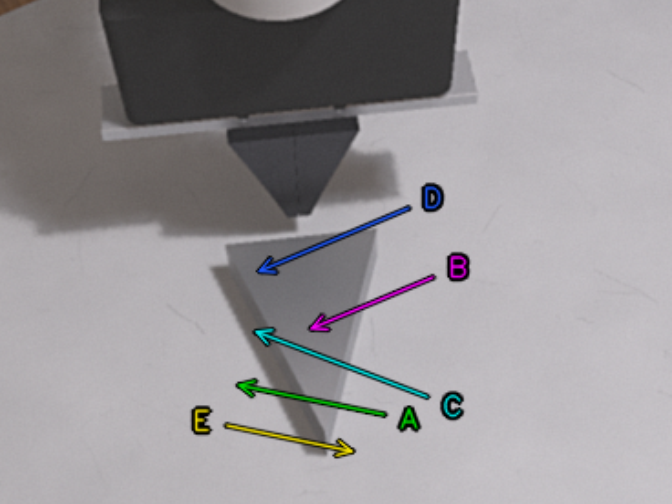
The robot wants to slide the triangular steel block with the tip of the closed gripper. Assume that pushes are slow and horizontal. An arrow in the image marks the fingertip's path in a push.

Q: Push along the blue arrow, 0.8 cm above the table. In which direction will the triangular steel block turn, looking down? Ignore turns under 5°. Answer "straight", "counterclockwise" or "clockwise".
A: counterclockwise
